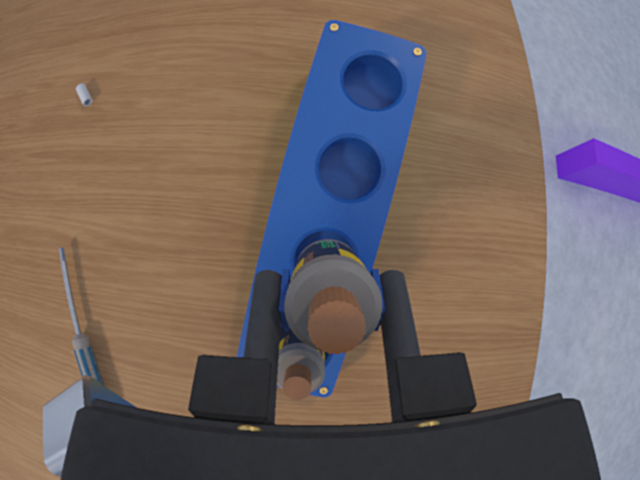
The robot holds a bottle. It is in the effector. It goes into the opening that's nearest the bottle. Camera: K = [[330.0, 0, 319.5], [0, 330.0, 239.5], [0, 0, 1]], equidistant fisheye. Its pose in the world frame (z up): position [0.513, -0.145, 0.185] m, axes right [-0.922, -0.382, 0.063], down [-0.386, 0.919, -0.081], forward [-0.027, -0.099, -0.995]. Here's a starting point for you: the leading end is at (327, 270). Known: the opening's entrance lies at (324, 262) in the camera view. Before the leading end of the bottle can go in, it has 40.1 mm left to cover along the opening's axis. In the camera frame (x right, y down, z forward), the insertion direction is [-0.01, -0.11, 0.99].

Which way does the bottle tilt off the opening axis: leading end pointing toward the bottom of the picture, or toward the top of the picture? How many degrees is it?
0°

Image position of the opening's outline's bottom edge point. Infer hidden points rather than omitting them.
(324, 292)

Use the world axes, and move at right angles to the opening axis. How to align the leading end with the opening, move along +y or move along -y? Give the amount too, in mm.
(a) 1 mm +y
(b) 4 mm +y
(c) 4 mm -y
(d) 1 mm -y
b

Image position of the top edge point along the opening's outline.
(324, 231)

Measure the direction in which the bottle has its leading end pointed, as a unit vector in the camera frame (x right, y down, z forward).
[-0.01, -0.12, 0.99]

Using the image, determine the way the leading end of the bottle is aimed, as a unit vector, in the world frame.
[0.03, -0.20, -0.98]

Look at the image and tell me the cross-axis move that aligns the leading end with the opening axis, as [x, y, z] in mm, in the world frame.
[-1.5, 3.8, -0.8]

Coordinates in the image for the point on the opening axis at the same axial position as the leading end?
(327, 281)

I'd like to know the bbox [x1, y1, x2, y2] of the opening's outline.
[293, 231, 355, 292]

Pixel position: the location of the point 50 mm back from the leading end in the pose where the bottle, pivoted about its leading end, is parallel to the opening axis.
(334, 313)

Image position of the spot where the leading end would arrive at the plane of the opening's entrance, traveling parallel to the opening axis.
(325, 254)

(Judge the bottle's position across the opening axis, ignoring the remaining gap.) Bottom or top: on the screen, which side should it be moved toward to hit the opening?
bottom

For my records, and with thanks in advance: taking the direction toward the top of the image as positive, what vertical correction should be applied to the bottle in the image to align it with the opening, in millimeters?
-4 mm

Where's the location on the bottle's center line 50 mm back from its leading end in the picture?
(334, 313)

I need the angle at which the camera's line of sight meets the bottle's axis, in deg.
12°
